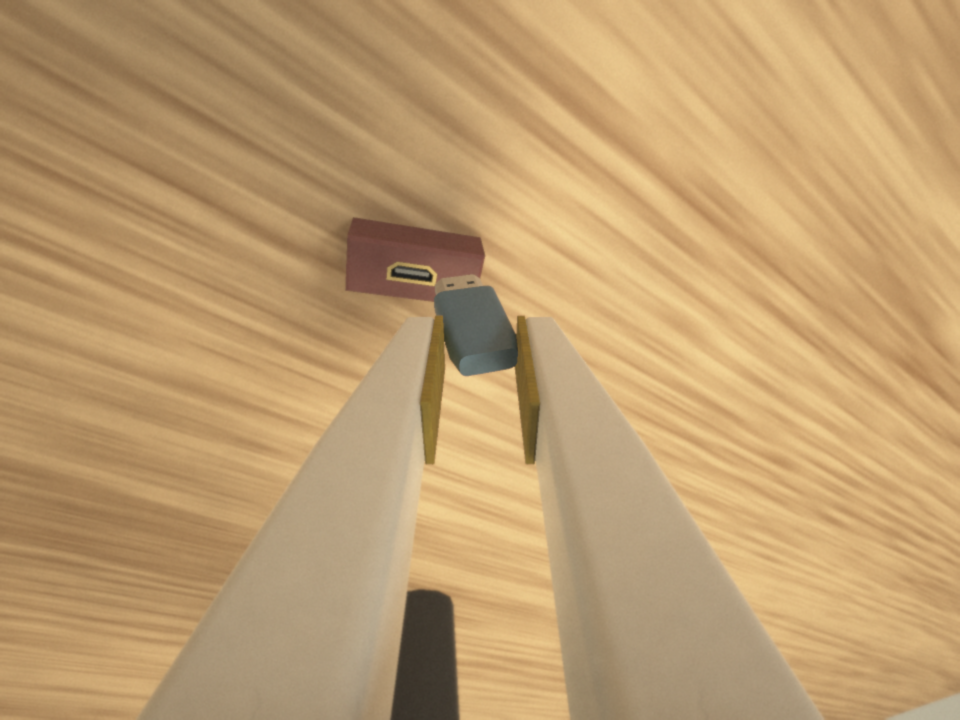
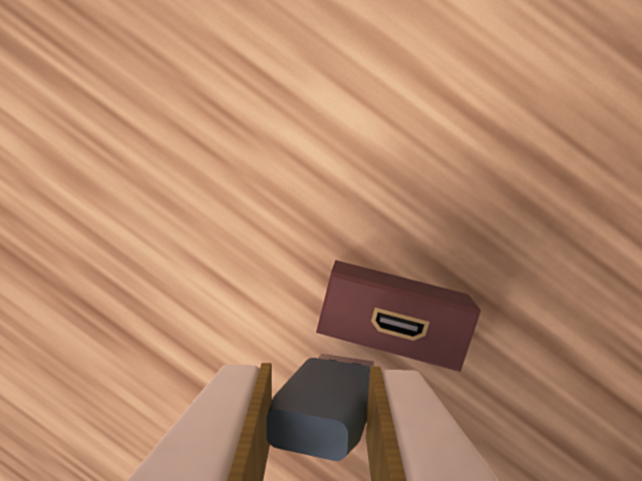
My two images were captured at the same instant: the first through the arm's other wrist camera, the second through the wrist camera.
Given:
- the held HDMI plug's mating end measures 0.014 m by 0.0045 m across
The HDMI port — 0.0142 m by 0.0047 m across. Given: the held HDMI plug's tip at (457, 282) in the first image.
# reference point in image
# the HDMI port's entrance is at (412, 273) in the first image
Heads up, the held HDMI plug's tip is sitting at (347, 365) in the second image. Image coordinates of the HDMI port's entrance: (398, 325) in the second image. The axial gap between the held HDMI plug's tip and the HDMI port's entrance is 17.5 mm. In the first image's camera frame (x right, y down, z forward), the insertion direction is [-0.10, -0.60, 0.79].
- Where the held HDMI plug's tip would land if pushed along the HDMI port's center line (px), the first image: (454, 257)
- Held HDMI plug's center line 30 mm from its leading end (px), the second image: (314, 419)
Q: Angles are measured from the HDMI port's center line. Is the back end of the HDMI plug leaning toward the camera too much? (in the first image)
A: No
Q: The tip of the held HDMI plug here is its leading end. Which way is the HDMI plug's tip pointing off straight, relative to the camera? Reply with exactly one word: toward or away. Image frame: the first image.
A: toward
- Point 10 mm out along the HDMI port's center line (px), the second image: (401, 339)
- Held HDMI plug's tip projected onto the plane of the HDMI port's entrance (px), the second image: (350, 338)
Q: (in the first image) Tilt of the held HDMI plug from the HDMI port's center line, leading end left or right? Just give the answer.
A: Left
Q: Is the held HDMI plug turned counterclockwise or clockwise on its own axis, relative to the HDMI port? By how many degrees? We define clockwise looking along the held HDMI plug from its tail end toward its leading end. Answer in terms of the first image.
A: Counterclockwise, 11°
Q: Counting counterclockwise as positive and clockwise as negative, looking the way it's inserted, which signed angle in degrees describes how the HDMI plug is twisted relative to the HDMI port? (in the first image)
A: 11°
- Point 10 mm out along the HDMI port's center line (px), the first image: (411, 287)
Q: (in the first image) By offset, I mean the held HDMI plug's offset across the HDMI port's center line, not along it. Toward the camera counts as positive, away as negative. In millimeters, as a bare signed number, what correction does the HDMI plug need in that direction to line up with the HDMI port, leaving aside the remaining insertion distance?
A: -5.4
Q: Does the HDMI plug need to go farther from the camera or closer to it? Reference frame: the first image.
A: Farther from the camera, by 5.4 mm.
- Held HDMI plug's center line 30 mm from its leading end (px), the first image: (483, 347)
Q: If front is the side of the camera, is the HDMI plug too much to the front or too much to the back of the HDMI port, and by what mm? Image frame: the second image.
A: Too much to the back, 4.0 mm.
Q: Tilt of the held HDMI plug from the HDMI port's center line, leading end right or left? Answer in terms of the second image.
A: Right
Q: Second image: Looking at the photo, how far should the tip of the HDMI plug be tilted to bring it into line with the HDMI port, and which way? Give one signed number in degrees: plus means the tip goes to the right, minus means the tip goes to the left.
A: -8°
